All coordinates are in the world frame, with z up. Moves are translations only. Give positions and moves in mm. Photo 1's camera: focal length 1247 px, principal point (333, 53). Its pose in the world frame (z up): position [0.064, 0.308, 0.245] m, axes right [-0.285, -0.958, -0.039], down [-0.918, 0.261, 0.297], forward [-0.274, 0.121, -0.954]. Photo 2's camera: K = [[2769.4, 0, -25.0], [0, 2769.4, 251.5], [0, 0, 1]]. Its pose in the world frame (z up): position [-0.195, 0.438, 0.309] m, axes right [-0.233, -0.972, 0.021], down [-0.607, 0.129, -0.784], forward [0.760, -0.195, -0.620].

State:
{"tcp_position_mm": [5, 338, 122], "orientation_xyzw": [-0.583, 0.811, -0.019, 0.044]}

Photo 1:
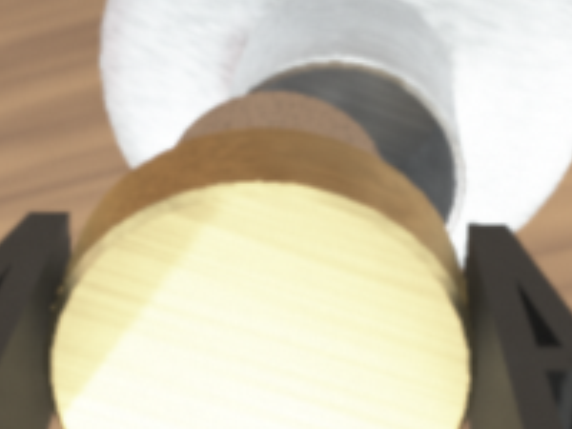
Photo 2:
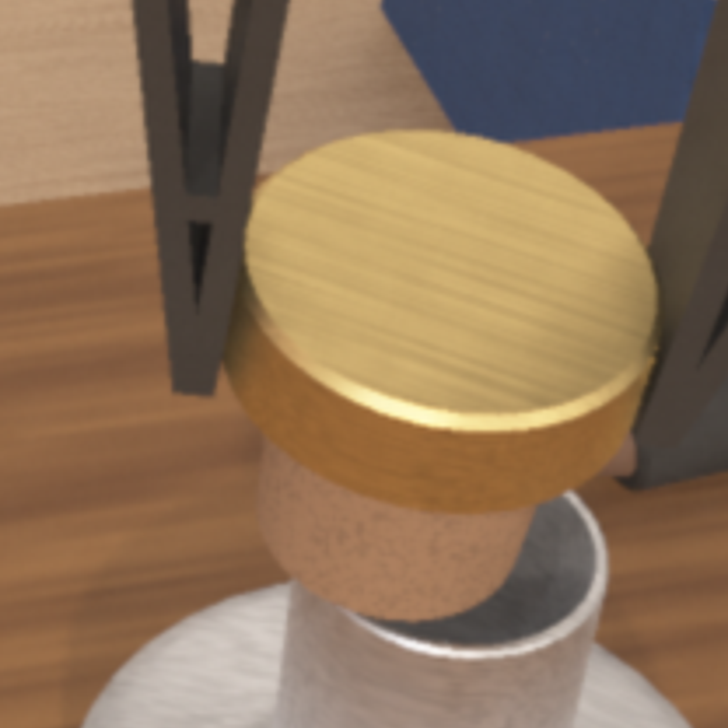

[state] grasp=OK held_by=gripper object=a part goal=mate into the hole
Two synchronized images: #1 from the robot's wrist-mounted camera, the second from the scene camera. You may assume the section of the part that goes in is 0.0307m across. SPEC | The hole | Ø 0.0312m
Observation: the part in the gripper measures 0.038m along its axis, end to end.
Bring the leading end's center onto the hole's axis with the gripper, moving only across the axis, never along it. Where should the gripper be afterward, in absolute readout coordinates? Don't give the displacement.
[3, 331, 122]
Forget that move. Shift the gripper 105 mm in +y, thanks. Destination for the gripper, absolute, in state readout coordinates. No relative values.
[5, 443, 122]
